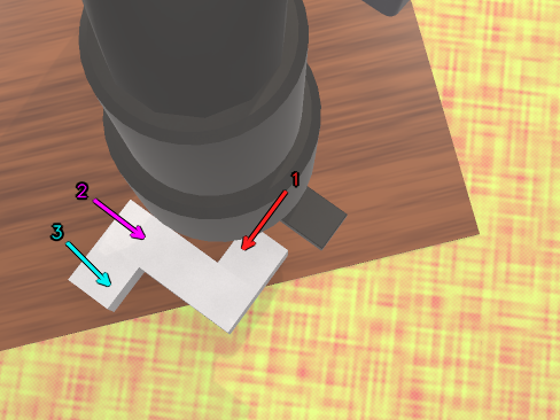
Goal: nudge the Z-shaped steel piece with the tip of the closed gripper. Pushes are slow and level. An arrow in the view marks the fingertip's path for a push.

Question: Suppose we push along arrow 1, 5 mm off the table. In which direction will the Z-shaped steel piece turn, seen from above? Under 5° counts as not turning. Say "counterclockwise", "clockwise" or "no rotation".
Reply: clockwise
